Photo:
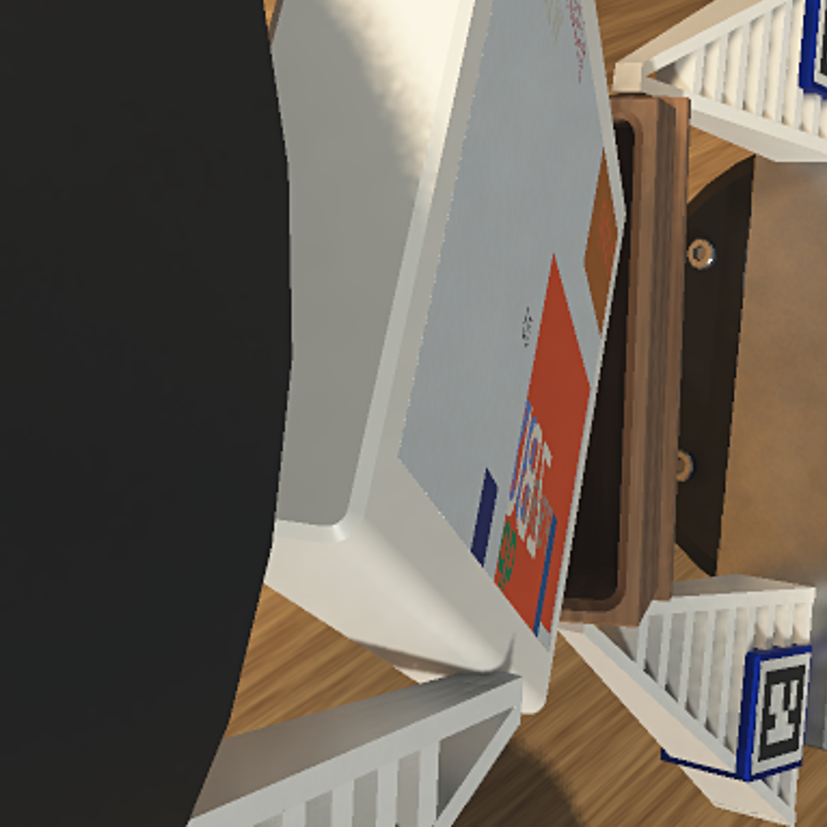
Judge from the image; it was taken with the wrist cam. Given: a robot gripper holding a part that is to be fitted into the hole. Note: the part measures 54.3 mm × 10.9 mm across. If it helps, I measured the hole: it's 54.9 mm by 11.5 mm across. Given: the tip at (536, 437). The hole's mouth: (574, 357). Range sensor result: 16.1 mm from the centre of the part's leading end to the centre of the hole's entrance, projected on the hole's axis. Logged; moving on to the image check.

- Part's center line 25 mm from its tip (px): (507, 368)
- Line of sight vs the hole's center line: 11°
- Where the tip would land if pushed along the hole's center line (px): (563, 419)
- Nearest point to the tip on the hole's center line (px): (548, 369)
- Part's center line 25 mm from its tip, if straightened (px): (483, 474)
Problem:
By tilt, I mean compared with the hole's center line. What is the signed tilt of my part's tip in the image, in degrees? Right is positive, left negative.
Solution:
-4°
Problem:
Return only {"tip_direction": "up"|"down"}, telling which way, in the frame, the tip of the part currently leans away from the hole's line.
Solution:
{"tip_direction": "down"}
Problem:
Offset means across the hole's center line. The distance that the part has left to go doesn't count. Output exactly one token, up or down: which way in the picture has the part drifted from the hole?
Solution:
down
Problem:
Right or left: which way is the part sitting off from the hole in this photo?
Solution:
left
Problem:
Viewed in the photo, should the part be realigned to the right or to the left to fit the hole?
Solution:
Right
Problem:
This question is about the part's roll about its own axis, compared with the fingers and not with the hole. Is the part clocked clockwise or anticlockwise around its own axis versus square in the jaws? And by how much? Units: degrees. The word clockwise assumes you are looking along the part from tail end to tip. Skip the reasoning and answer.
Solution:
5° clockwise
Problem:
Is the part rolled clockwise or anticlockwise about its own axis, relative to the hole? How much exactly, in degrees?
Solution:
4° clockwise
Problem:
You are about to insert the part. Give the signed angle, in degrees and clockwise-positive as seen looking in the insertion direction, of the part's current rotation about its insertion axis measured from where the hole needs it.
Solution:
+4°
